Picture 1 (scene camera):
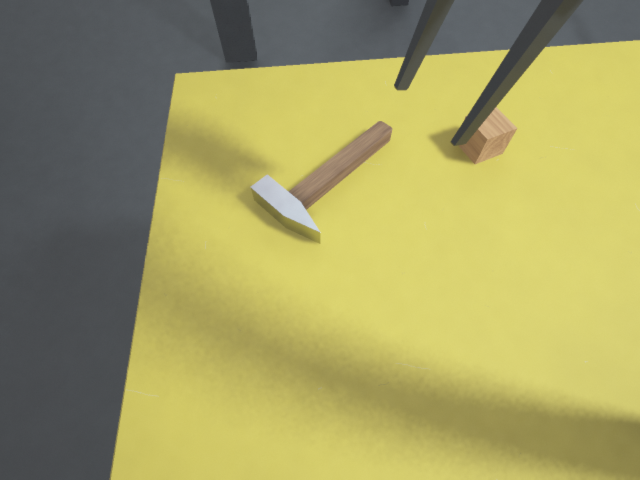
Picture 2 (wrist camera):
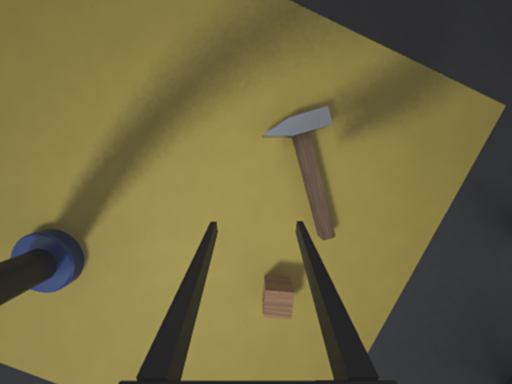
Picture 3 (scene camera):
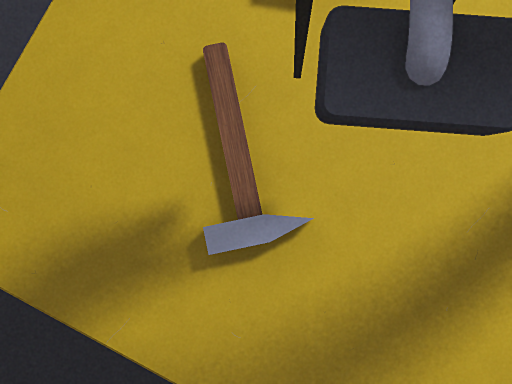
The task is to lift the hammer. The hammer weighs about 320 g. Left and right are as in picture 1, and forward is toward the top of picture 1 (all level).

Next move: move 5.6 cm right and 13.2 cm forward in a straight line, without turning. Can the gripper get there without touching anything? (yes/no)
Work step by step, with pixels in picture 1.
Path of the gripper's tip: (427, 115) to (467, 14)
Height above the table: 13.0 cm to 13.0 cm
Nothing is in the way.
Answer: yes
